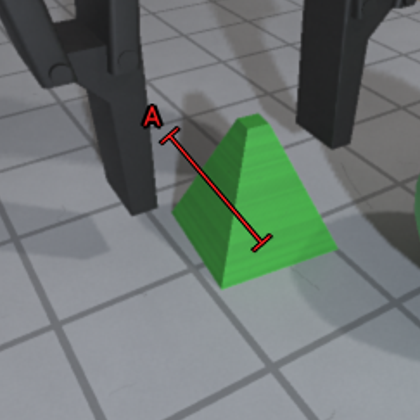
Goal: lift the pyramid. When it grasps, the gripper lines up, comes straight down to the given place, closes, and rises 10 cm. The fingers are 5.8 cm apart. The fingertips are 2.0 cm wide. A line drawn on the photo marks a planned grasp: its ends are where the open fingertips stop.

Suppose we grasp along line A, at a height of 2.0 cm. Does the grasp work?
Yes
